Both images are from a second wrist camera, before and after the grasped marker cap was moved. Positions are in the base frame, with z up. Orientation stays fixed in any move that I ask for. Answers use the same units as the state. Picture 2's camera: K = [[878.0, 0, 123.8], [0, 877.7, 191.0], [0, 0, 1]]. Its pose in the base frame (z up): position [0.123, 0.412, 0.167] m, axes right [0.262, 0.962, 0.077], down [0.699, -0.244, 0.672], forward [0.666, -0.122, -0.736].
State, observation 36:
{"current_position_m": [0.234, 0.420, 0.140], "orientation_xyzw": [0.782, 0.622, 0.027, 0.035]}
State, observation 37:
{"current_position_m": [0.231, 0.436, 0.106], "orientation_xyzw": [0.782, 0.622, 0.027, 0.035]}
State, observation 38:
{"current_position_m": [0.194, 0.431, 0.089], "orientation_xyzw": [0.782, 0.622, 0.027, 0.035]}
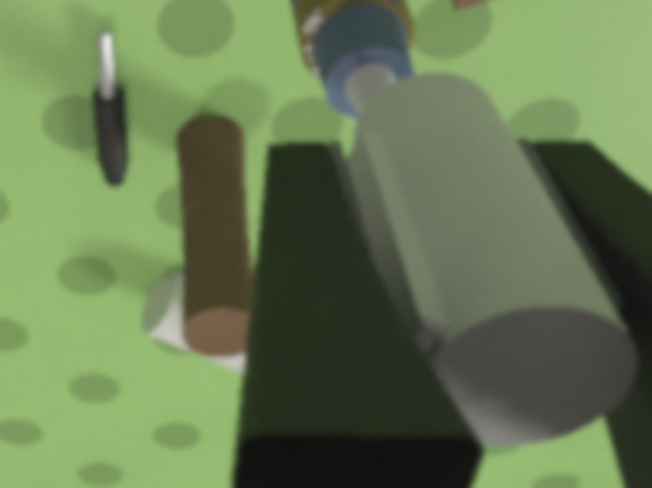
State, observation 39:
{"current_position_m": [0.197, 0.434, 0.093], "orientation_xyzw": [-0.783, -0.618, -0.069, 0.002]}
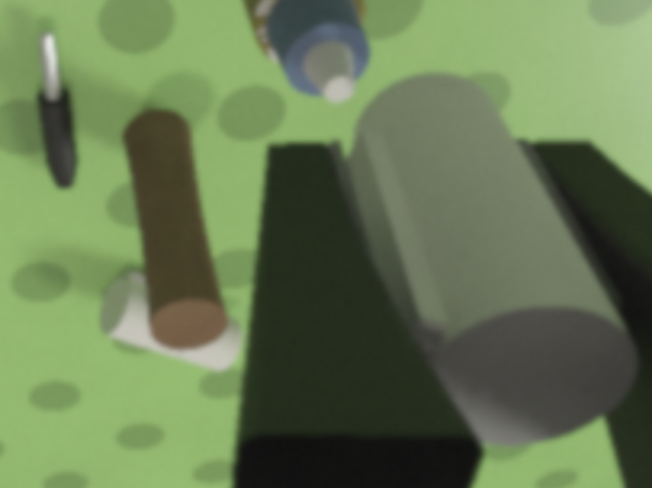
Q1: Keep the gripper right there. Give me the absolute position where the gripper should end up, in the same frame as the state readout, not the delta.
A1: [0.197, 0.434, 0.093]

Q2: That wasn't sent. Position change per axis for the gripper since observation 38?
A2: [0.003, 0.003, 0.004]
